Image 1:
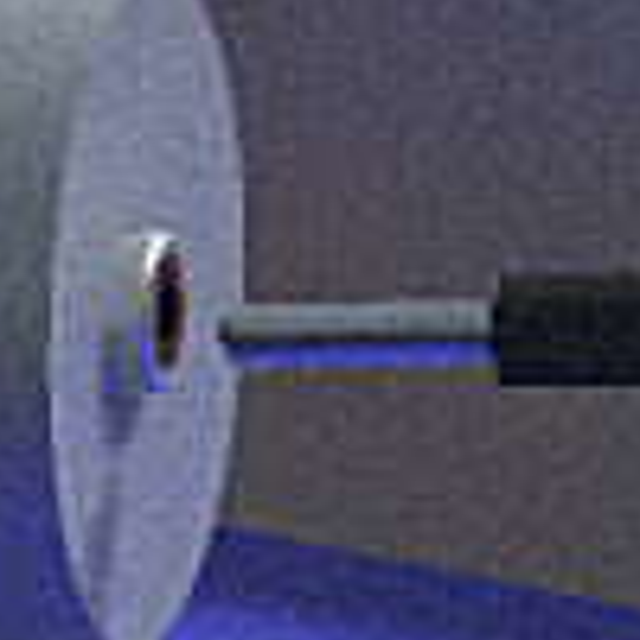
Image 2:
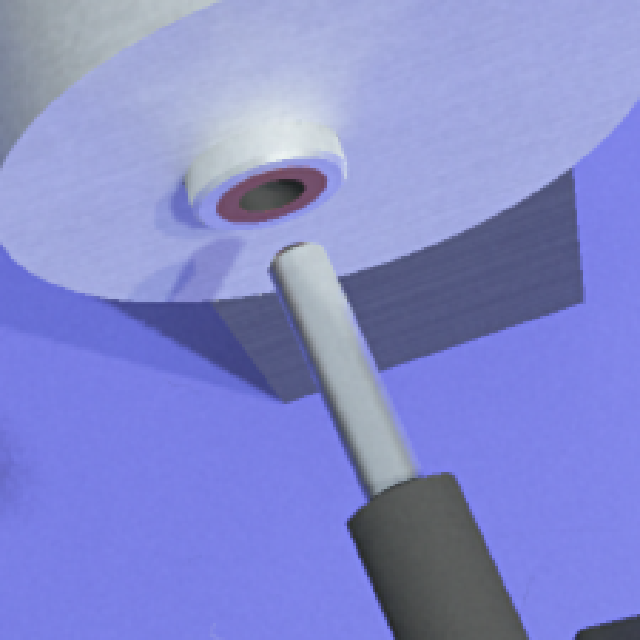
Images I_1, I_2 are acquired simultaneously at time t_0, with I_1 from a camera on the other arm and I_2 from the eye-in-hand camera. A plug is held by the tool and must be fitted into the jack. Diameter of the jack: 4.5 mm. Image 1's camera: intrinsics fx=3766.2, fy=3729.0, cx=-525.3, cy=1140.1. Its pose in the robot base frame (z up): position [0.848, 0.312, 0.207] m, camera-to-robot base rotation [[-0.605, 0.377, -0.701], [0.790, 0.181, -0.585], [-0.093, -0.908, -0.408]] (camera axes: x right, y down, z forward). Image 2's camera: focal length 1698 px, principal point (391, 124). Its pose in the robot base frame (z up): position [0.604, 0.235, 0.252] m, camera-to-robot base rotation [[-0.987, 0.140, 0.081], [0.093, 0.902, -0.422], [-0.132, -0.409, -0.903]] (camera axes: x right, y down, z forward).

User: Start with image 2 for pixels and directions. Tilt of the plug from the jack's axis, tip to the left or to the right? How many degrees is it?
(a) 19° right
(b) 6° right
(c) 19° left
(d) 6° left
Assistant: d
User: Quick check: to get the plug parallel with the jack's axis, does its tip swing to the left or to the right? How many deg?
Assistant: 6° right
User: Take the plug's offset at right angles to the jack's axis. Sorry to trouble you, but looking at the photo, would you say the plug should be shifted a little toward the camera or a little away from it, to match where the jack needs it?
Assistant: toward
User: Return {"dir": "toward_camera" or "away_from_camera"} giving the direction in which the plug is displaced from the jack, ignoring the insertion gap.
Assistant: {"dir": "away_from_camera"}
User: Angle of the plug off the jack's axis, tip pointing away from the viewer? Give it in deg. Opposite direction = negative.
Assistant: 1
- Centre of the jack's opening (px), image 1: (167, 313)
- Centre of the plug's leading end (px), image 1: (222, 336)
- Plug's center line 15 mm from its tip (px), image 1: (453, 331)
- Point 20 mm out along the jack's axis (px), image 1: (469, 315)
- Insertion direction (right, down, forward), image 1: [-0.90, -0.10, 0.43]
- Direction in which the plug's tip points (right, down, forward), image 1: [-0.94, -0.05, 0.34]
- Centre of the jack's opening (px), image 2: (272, 195)
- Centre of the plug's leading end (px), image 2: (292, 252)
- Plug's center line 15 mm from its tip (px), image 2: (382, 457)
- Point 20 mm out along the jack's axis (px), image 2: (358, 482)
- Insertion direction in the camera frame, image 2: [-0.29, -0.85, 0.43]
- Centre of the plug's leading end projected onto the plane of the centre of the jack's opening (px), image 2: (277, 203)
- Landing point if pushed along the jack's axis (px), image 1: (168, 336)
